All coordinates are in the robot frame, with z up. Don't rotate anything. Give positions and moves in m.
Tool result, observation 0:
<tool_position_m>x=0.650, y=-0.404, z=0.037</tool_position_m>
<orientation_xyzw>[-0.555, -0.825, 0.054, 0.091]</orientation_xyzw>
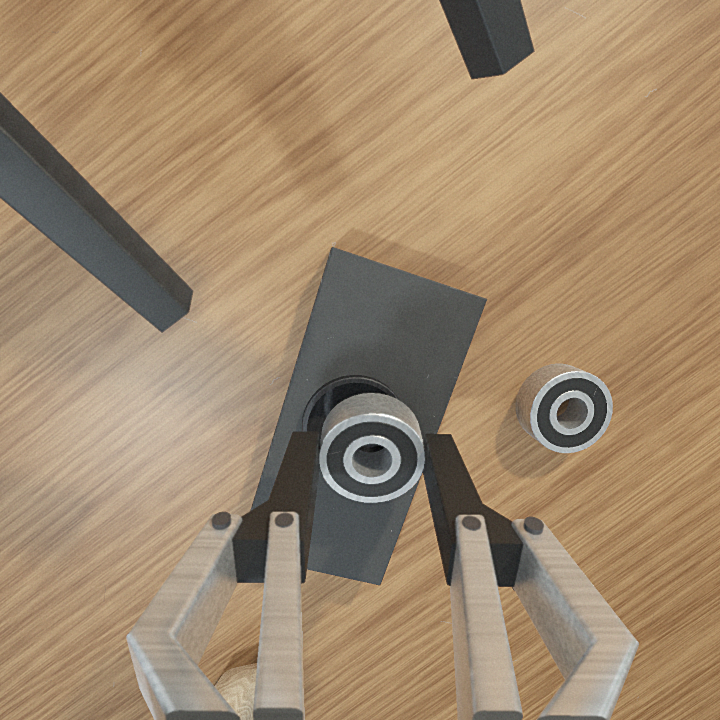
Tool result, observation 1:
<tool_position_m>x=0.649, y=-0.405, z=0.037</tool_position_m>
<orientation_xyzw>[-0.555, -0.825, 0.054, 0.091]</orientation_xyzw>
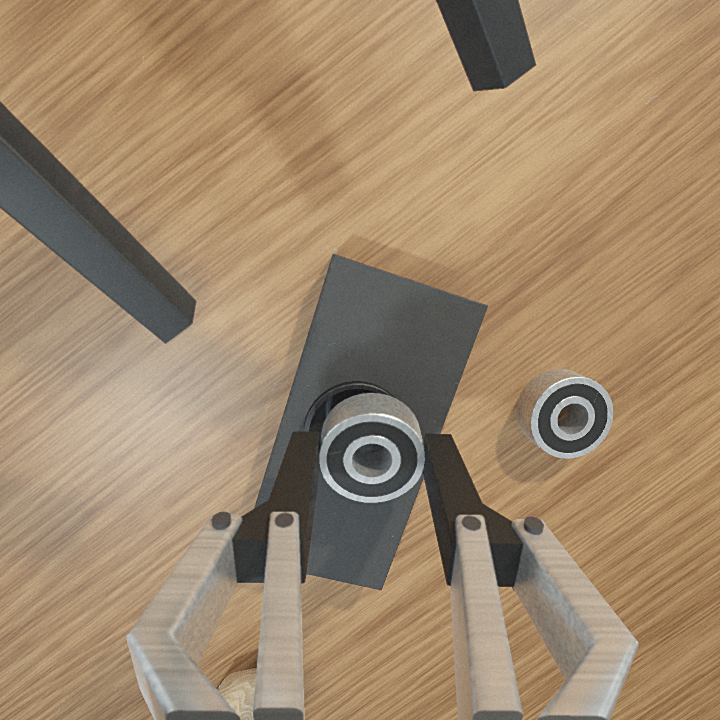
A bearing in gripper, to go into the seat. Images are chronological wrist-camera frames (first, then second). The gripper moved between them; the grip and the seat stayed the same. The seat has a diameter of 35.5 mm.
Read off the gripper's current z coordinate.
0.037 m
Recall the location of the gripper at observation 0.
x=0.650, y=-0.404, z=0.037
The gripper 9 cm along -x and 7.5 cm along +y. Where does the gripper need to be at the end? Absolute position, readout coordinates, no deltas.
x=0.559, y=-0.330, z=0.037
